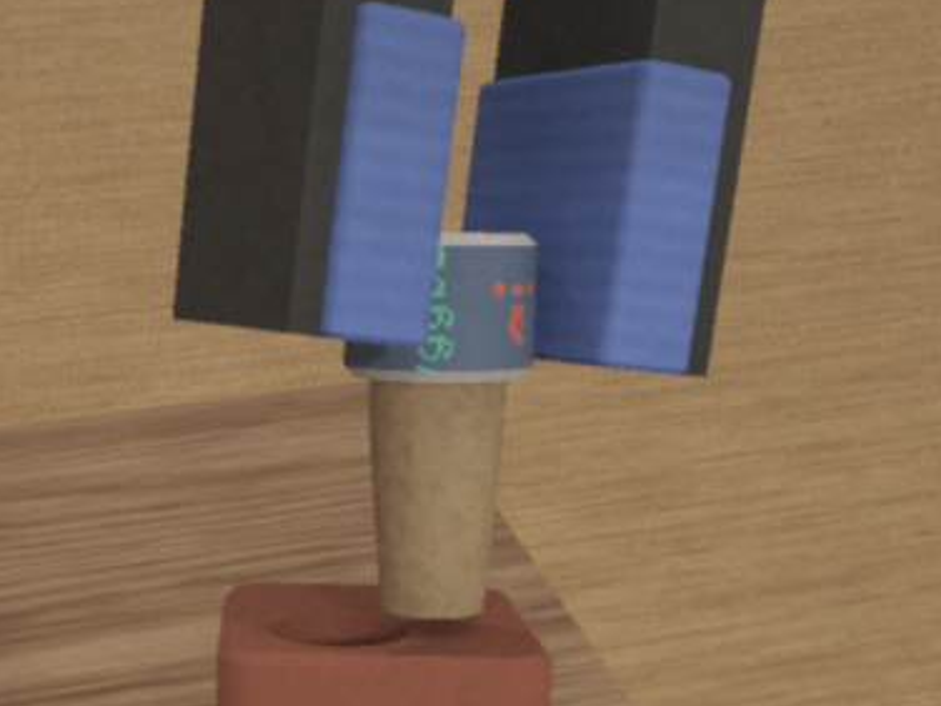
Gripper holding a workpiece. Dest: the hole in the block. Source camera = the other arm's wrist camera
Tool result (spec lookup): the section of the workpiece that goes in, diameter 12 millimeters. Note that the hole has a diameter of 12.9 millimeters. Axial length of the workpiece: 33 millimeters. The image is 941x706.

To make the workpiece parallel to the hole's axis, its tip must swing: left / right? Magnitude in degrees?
1° left

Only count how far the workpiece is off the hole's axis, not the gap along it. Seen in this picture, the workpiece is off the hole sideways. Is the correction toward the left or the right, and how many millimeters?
Toward the left, 8 mm

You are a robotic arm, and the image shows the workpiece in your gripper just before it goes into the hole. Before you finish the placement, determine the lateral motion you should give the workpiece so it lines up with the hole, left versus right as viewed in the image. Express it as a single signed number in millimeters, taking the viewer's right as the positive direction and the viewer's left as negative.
-8 mm

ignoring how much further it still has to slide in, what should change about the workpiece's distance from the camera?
make it closer

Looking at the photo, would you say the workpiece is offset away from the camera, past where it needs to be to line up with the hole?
Yes

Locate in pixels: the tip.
(431, 607)

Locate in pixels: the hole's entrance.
(337, 630)

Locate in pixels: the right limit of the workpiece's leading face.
(483, 608)

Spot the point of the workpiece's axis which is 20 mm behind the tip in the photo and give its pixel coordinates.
(436, 388)

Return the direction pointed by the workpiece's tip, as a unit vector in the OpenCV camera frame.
[0.00, 0.97, 0.22]

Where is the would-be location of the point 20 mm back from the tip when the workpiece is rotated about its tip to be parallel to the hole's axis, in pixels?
(440, 388)

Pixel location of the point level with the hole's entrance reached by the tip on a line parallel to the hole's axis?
(430, 628)

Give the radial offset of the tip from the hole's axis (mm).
9
